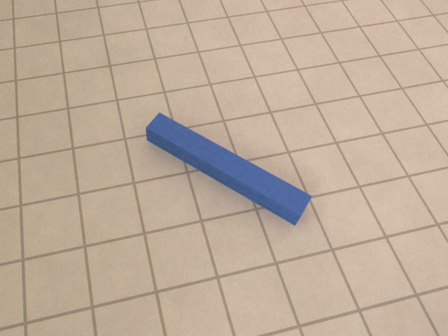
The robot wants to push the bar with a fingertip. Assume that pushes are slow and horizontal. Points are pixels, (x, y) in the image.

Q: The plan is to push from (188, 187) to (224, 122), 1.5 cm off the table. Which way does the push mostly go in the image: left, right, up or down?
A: up

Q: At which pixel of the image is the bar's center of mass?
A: (223, 166)

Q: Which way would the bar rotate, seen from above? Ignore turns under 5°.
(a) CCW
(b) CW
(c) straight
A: b
